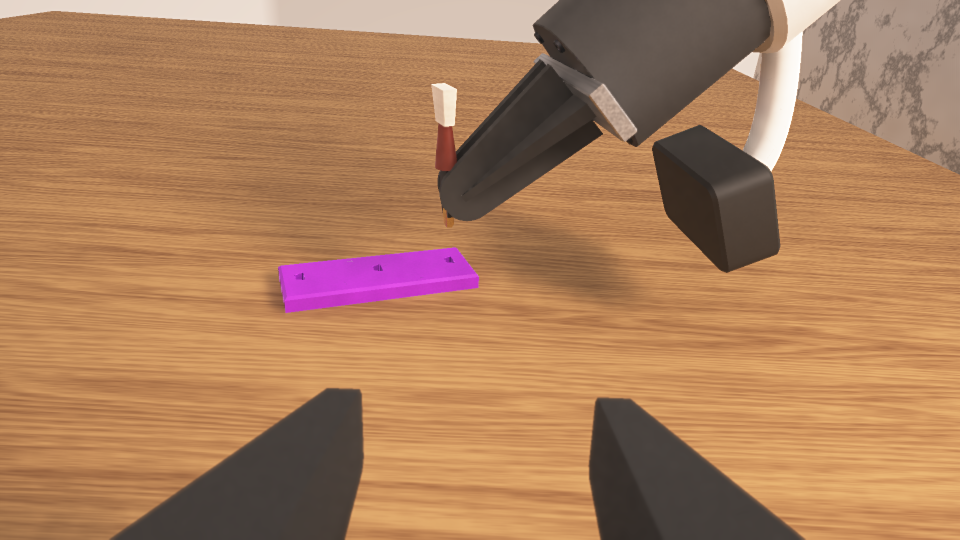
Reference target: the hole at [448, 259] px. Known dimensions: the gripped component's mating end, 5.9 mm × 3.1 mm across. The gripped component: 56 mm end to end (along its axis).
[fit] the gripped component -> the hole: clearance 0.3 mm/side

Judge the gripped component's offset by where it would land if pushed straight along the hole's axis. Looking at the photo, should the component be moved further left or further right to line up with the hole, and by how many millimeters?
Further right, 1 mm

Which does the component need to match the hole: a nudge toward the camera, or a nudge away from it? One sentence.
It needs a nudge away from the camera.

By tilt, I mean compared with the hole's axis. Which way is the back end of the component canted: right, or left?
It's canted left.
